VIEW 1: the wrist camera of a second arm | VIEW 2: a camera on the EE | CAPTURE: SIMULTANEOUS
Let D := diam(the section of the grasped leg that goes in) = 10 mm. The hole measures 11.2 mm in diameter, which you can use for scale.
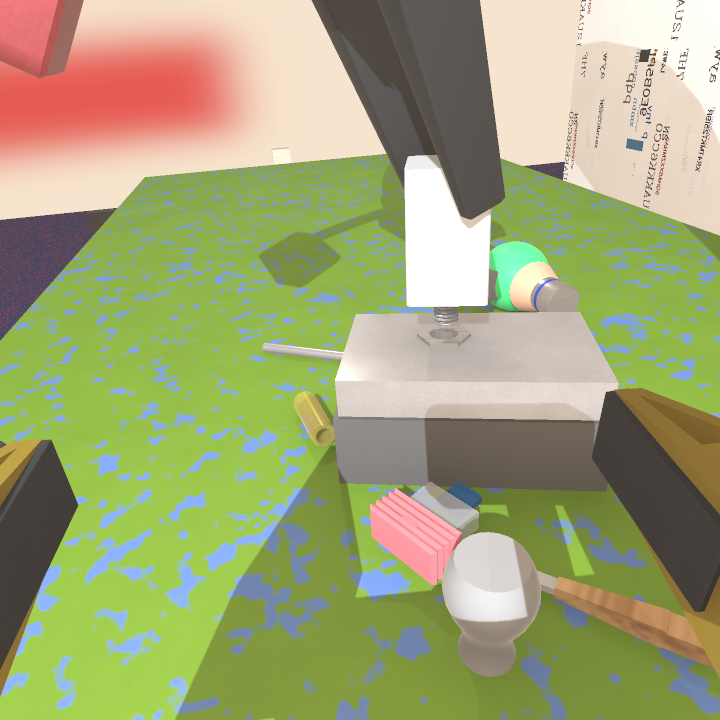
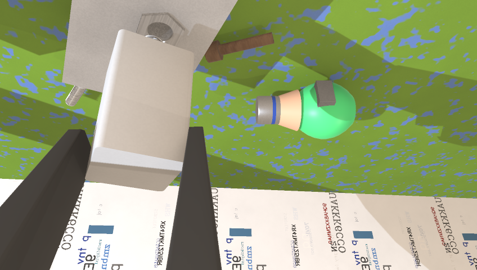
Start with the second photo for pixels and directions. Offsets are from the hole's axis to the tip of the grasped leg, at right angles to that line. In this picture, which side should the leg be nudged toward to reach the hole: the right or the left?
It should be nudged toward the right.
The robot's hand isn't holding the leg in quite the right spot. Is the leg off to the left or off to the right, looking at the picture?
It's off to the left.
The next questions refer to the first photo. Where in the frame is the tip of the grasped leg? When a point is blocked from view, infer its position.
(446, 321)
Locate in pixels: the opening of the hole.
(443, 333)
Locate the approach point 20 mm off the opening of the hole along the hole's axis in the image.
(444, 287)
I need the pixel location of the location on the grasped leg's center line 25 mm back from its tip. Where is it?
(446, 261)
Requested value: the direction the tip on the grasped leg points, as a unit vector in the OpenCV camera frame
[0.06, 0.88, 0.47]
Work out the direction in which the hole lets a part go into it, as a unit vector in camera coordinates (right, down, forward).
[0.06, 0.88, 0.47]
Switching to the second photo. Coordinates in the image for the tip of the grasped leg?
(152, 42)
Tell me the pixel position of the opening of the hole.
(160, 32)
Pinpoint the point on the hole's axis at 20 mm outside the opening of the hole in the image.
(155, 66)
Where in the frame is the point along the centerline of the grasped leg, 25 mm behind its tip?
(146, 87)
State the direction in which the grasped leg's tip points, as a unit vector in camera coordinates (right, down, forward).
[-0.03, -0.86, 0.50]
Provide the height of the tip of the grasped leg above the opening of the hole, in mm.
6.6
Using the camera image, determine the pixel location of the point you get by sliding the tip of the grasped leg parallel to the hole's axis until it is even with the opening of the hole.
(153, 32)
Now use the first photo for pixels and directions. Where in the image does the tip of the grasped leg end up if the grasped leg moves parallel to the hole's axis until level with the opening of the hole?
(446, 335)
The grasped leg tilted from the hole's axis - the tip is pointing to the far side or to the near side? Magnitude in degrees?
0°
